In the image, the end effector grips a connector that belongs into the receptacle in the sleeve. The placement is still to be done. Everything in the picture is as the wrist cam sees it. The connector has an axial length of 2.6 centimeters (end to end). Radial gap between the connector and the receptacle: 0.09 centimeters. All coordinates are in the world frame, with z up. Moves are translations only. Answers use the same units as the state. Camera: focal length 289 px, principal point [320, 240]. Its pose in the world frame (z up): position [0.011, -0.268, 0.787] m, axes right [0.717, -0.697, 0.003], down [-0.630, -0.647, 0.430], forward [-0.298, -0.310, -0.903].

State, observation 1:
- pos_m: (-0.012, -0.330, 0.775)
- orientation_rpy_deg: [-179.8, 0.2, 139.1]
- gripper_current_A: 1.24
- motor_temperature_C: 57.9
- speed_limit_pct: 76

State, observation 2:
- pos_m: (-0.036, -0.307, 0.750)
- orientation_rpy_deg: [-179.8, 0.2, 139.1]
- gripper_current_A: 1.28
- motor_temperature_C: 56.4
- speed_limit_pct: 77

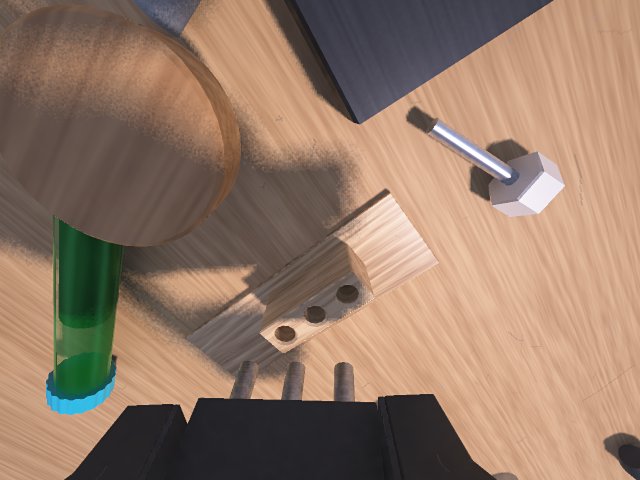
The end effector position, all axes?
(-0.036, -0.307, 0.750)
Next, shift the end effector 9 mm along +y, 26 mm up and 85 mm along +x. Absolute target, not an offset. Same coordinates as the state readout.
(0.049, -0.298, 0.776)
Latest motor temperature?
56.4 C
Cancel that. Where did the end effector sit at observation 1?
(-0.012, -0.330, 0.775)
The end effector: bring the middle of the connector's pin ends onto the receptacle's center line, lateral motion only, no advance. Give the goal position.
(-0.031, -0.308, 0.750)
